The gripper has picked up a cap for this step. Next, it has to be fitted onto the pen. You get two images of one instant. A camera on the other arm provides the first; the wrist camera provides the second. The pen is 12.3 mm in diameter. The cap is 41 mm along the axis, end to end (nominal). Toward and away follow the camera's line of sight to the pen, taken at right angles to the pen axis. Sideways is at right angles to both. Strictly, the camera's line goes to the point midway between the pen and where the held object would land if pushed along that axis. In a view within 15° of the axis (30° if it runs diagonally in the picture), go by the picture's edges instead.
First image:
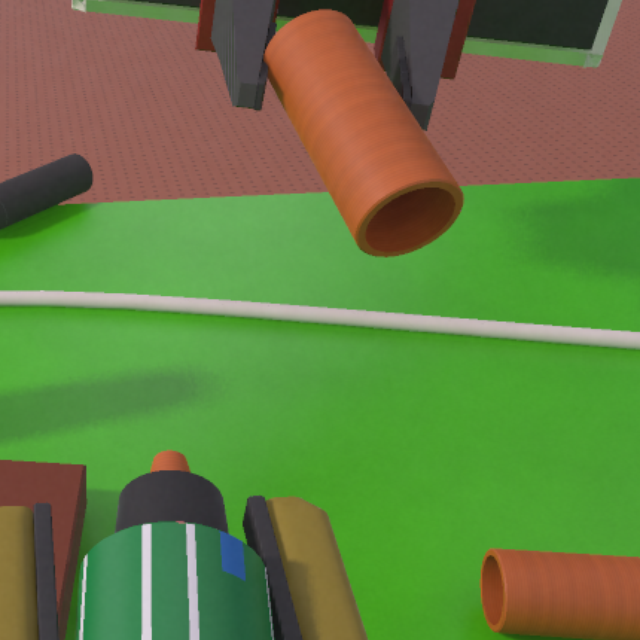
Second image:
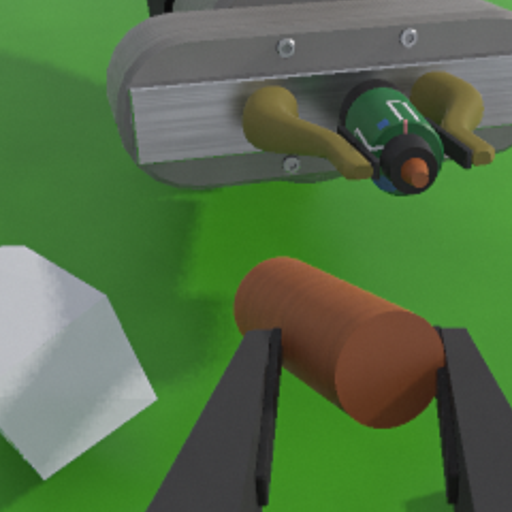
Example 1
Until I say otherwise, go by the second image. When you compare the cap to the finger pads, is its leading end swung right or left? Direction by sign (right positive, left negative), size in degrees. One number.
-26
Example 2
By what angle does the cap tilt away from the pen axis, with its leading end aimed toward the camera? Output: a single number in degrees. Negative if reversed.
-4
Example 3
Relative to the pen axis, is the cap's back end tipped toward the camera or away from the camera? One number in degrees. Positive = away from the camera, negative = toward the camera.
-4
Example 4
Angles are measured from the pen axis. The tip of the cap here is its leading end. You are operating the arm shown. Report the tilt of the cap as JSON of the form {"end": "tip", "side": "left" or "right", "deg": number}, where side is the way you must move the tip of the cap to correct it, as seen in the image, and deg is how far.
{"end": "tip", "side": "right", "deg": 19}
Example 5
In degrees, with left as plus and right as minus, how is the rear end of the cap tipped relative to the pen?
-19°
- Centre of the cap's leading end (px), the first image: (410, 220)
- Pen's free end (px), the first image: (170, 461)
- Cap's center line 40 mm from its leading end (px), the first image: (312, 55)
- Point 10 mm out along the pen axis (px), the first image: (168, 396)
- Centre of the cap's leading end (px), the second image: (279, 304)
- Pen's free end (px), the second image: (420, 179)
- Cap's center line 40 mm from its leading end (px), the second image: (386, 367)
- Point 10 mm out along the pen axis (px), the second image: (430, 195)
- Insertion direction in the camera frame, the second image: [-0.16, -0.48, 0.86]
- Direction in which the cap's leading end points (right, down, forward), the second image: [-0.42, -0.26, 0.87]
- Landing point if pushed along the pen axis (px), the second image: (254, 201)
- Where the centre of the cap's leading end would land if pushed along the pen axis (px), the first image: (504, 496)
